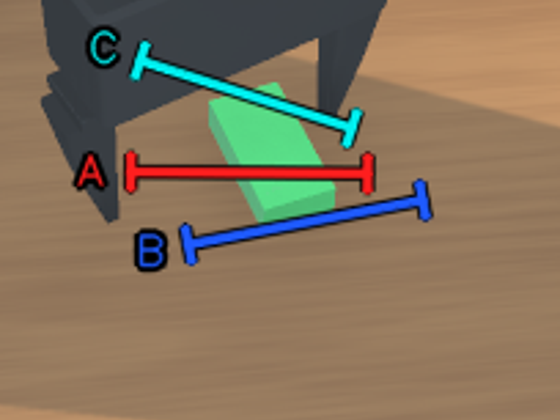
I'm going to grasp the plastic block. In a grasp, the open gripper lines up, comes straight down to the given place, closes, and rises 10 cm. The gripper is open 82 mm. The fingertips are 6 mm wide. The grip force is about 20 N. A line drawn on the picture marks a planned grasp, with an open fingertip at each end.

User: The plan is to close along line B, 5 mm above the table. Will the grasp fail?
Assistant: Yes.
